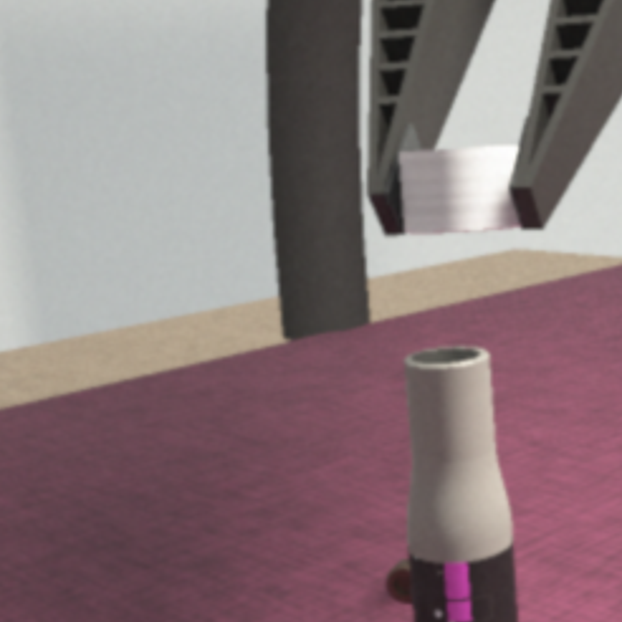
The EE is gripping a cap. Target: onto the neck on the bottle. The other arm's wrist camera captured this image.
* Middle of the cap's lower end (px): [465, 228]
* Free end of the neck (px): [446, 356]
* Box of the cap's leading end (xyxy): [405, 224, 525, 233]
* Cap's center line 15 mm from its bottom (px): [460, 149]
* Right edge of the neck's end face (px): [488, 352]
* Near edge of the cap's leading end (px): [466, 232]
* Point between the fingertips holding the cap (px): [455, 212]
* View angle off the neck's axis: 77.4°
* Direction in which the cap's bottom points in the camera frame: [0.05, 0.99, 0.13]
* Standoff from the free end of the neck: 24.2 mm
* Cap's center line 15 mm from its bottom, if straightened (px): [460, 149]
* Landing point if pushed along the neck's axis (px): [474, 352]
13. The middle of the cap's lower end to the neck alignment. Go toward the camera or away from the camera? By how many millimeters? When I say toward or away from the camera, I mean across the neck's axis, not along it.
Hard to tell from this view: probably between 6.0 mm toward and 4.0 mm away. A closer look or another angle would help.
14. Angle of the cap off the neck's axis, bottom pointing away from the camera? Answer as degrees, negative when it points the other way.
-3.8
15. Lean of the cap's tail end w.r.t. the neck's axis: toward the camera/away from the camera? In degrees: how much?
Away, 3.8°
